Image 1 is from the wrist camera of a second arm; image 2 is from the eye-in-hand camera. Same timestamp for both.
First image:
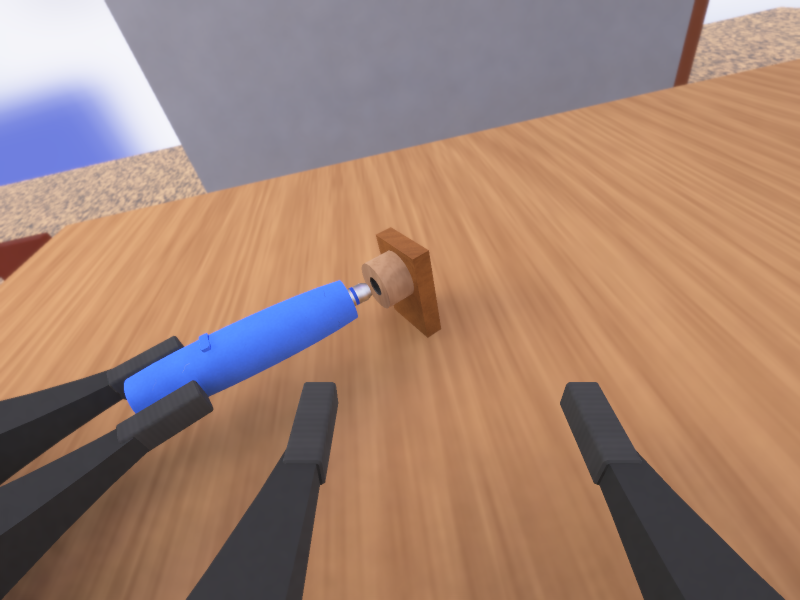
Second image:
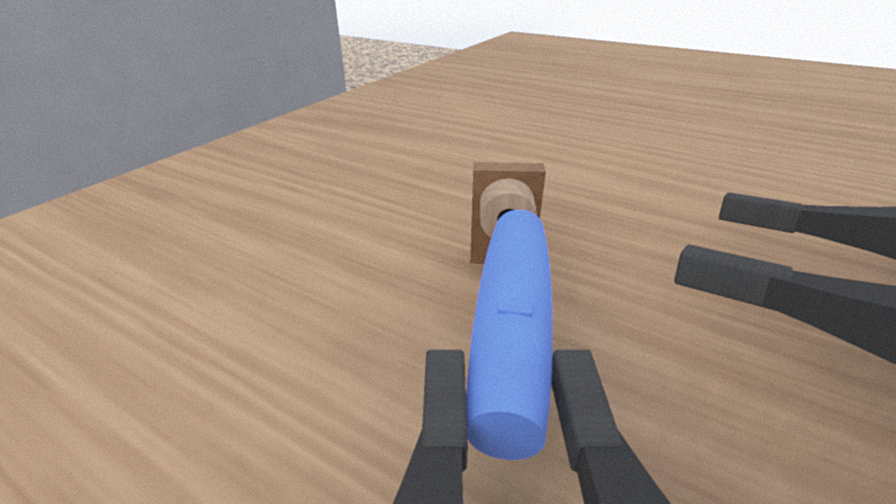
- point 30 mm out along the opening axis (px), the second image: [514, 274]
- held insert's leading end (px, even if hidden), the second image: [520, 217]
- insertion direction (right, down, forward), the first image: [0.81, -0.48, 0.34]
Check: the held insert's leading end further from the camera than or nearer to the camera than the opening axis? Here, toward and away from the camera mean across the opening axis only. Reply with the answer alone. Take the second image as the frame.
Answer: nearer
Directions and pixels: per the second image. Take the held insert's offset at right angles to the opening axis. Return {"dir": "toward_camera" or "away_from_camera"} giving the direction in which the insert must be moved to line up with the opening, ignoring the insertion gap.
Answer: {"dir": "away_from_camera"}
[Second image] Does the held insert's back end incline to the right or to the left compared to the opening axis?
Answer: left
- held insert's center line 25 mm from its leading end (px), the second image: [517, 263]
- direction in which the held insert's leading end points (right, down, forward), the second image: [0.16, -0.57, 0.81]
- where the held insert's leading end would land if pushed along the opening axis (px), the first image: [378, 283]
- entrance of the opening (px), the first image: [375, 286]
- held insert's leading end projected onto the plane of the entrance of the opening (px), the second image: [519, 210]
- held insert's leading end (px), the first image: [368, 289]
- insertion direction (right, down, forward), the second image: [0.05, -0.57, 0.82]
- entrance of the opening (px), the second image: [508, 218]
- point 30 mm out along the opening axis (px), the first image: [302, 327]
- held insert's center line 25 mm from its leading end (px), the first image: [302, 320]
